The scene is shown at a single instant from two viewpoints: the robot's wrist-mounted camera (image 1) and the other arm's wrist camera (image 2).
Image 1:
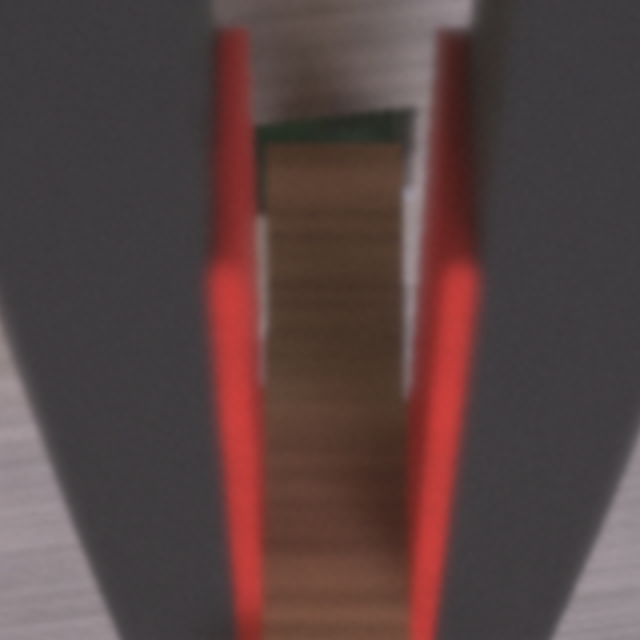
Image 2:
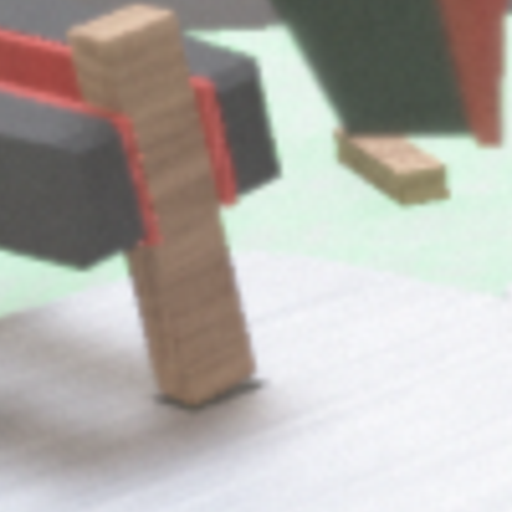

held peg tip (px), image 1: (334, 174)
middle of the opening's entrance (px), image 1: (334, 162)
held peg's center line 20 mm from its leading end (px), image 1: (335, 459)
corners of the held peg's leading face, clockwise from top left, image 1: (266, 142), (402, 142), (398, 205), (269, 205)
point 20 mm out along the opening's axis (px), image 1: (386, 430)
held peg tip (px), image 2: (208, 382)
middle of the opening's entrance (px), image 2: (210, 390)
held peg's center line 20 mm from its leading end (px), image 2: (164, 201)
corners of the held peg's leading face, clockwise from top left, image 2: (158, 393), (222, 359), (258, 372), (195, 407)
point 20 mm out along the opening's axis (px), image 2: (183, 198)
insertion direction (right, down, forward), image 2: [0.05, 0.94, 0.35]
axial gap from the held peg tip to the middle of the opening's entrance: 1 mm
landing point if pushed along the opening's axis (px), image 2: (210, 391)
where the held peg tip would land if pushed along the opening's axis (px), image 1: (332, 163)
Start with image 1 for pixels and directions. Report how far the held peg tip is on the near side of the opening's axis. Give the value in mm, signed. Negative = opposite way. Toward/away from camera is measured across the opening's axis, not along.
0
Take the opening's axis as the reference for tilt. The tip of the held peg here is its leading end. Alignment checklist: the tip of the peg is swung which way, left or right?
right
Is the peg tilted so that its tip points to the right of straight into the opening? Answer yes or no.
yes
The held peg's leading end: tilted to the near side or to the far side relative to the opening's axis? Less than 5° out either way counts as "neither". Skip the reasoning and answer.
neither
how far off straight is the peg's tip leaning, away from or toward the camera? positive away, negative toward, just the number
-2°
